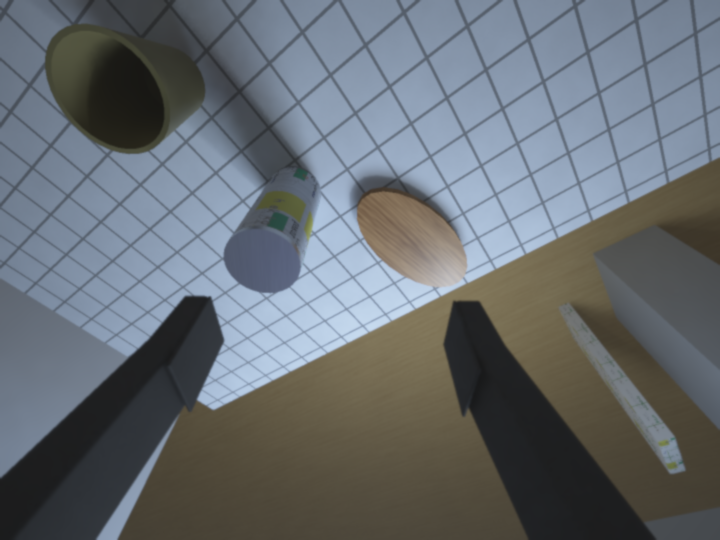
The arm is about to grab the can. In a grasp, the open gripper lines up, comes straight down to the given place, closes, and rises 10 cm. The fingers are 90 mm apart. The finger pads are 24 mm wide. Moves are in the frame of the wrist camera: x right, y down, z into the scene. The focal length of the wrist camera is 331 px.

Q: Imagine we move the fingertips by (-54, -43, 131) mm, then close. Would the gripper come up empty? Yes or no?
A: No
